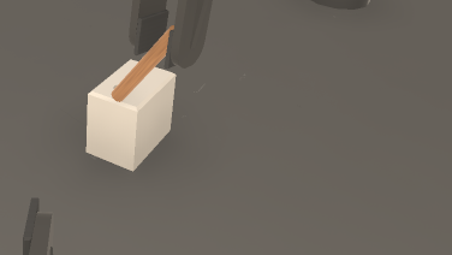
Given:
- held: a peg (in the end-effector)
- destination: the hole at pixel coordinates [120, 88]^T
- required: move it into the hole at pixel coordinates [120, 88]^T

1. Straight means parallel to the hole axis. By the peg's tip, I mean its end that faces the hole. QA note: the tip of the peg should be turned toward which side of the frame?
Right

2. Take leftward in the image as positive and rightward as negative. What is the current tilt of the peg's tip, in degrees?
25°

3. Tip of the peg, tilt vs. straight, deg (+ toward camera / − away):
-24°

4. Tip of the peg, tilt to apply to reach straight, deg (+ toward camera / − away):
24°

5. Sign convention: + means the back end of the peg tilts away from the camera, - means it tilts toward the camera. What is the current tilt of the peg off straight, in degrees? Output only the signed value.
-24

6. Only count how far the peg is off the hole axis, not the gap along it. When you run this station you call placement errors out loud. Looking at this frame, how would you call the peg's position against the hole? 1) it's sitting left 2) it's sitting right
1

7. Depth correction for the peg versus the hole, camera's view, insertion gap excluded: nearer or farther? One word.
farther

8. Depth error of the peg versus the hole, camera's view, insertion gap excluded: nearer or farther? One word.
nearer
